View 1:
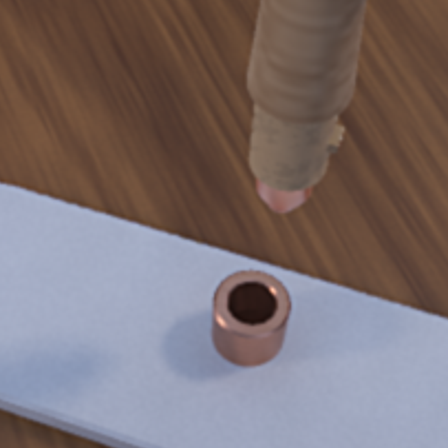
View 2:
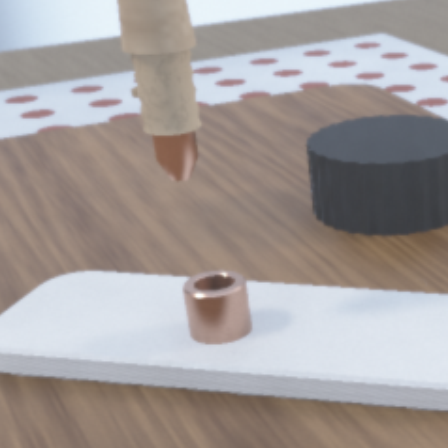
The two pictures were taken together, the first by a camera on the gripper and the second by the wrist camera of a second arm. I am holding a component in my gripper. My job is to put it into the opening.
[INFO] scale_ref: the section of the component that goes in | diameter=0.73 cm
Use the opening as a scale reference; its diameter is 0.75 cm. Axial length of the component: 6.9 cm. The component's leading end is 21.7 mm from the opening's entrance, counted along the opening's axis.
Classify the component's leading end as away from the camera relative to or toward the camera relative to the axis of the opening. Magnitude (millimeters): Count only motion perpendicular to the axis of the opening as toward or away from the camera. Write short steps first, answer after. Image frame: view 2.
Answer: View 2: tip at [180, 177], opening at [214, 282]
View 1: tip at [281, 202], opening at [252, 302]
Let g be the gap along the axis, d the offset away from view 2's camera, and s the offset to the right in view 2
s ≈ -2.9 mm
In view 2 it looks 18.9 mm out along the axis: 0.92 g + 0.39 d = 18.9
In view 1 it looks 13.6 mm out along the axis: 0.49 g - 0.83 d - 0.25 s = 13.6
Solving: g = 21.7 mm, d = -2.7 mm
=> toward, 2.7 mm
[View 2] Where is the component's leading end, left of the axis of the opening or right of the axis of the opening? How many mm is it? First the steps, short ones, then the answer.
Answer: Tip at [180, 177], opening at [214, 282]
Gap along the axis ≈ 21.7 mm
Pushed straight in, it lands at [199, 289]
Its miss has a component of 16.0 px left
Scale that way ≈ 5.52 px/mm
Offset = 16.0 / 5.52 = 2.9 mm
=> left, 2.9 mm
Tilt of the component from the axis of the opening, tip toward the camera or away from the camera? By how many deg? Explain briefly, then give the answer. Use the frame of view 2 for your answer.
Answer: Tip at [180, 177]
20 mm back along its center line: [162, 63]
If it were straight, that would be at [162, 63]
The difference has a component of 0.0 px toward the camera
At about 1.35 px/mm, that's 0.0 / 1.35 = 0.0 mm
Its top leans asin(0.0 / 20) = 0° that way
=> 0°
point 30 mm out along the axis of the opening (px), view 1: [268, 182]
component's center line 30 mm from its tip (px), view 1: [308, 35]
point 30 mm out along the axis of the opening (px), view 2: [189, 126]
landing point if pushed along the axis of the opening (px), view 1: [268, 285]
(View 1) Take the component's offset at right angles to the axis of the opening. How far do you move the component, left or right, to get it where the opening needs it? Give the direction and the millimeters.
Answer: 2.0 mm left
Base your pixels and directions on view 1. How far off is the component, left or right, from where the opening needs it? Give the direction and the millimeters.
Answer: 2.0 mm right
